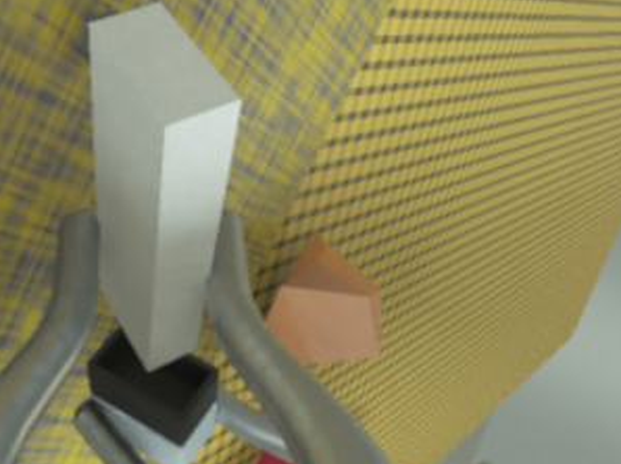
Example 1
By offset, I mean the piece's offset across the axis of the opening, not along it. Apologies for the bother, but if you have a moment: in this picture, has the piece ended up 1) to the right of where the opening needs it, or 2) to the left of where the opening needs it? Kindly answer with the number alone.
2
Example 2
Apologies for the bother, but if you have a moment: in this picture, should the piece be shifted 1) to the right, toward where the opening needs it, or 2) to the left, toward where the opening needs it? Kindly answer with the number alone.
1
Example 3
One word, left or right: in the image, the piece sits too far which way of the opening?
left
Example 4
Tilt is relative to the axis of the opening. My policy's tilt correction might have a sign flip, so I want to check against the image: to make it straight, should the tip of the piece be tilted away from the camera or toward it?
The tip should be tilted toward the camera.
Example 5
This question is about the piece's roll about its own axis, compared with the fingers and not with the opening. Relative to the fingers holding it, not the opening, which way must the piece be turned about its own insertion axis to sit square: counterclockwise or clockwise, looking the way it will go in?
Clockwise
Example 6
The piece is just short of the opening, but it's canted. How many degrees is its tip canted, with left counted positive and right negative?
+2°
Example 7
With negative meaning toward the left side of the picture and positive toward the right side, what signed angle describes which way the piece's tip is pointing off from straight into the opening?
-2°
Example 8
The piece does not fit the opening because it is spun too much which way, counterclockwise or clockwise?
clockwise
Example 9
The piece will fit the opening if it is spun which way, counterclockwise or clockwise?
counterclockwise
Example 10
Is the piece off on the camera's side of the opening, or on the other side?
the camera's side
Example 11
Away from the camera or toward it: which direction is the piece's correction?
Away from the camera.
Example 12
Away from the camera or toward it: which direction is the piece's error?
Toward the camera.
